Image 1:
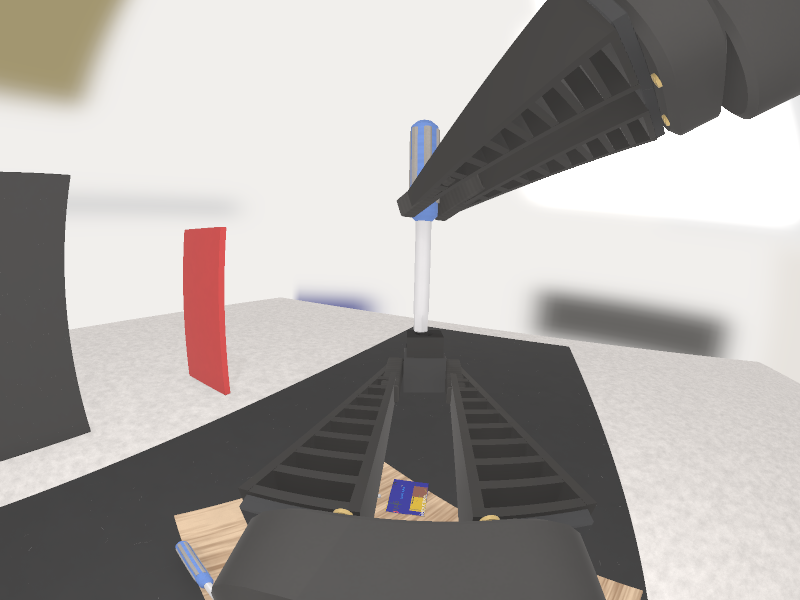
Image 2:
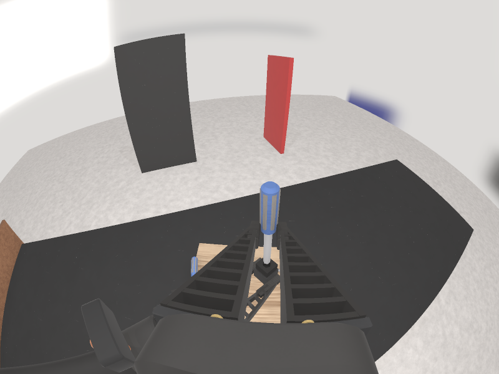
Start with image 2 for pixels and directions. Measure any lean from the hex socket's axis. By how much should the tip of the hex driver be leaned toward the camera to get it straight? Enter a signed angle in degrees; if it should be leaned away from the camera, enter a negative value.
3°
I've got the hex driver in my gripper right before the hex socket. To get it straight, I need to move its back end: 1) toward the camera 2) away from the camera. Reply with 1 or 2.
2
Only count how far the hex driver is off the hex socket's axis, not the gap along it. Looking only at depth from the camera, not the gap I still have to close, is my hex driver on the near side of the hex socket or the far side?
It's on the far side.
